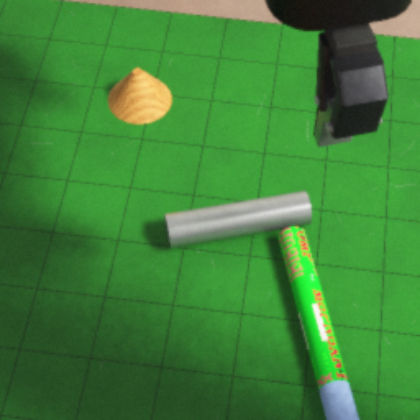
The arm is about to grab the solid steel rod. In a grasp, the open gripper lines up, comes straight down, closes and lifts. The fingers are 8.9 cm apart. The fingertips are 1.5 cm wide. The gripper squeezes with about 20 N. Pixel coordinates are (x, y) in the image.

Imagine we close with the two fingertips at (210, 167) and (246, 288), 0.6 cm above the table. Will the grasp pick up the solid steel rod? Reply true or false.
true
